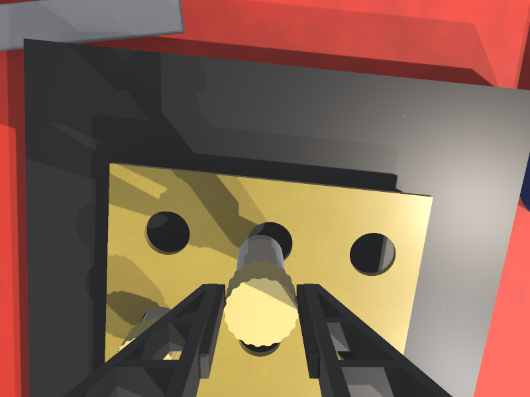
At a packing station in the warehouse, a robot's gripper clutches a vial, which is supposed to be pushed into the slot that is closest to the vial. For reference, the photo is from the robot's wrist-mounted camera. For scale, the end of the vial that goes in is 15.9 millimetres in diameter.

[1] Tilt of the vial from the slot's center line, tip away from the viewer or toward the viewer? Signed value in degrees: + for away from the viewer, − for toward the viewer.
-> 1

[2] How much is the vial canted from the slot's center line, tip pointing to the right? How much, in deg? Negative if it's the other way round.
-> -2

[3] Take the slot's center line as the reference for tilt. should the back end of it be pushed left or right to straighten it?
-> left

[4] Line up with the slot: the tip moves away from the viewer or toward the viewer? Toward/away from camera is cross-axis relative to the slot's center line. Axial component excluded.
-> toward

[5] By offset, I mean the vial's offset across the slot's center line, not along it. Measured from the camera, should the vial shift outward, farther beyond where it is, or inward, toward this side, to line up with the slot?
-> Inward

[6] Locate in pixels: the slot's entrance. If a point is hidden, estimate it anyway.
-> x=269, y=243

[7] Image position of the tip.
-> x=260, y=255

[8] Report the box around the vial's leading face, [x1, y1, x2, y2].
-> [240, 236, 280, 273]

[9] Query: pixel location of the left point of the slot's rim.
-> x=247, y=242

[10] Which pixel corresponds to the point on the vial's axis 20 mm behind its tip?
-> x=260, y=276

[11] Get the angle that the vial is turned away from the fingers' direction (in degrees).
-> 3 degrees

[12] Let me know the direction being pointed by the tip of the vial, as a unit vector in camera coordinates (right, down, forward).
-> [-0.01, -0.22, 0.98]

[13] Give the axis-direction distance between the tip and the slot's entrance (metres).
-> 0.0079 m

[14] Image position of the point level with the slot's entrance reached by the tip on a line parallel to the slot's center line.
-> x=261, y=247
